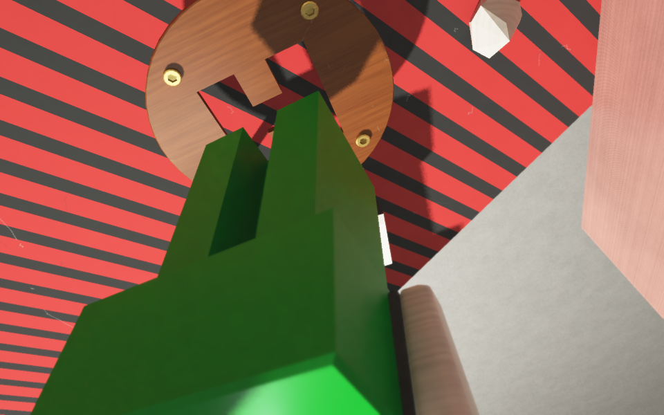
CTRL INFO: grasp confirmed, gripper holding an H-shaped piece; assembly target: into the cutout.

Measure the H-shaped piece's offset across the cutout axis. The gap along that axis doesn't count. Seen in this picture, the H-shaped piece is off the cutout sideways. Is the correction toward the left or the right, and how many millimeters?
Toward the left, 1.8 mm

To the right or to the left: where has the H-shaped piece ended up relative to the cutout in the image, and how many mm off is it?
To the right, 1.8 mm

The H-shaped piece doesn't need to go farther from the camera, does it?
No, it doesn't.

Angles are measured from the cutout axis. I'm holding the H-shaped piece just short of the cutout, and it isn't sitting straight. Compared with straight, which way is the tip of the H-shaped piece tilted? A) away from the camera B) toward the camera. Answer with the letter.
A

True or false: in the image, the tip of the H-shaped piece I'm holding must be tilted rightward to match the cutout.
False

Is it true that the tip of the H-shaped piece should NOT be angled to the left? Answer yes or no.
no

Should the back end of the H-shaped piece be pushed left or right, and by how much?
Right, 11°

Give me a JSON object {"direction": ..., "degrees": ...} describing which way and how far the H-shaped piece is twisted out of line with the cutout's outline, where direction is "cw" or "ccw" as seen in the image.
{"direction": "ccw", "degrees": 6}

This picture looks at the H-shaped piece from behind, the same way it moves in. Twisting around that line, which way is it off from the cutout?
Counterclockwise.

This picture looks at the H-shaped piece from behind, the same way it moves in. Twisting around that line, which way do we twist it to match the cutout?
Clockwise.
